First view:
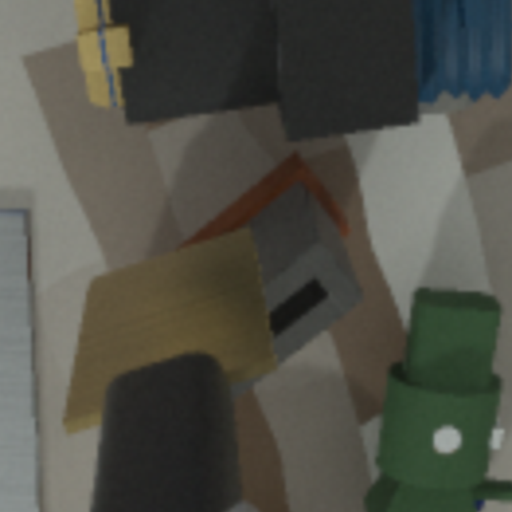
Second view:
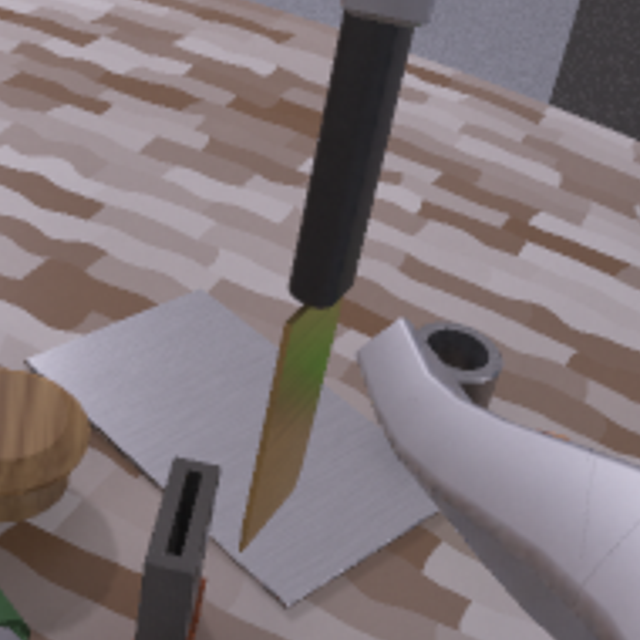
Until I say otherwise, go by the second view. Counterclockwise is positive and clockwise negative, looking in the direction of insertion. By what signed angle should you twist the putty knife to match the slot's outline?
+22°
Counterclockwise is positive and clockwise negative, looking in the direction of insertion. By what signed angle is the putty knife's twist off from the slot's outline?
-22°
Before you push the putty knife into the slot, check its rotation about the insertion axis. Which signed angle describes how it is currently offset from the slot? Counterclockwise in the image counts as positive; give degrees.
-22°
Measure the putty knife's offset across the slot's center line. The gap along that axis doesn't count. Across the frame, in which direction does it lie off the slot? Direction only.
right
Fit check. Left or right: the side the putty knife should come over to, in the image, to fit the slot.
Left
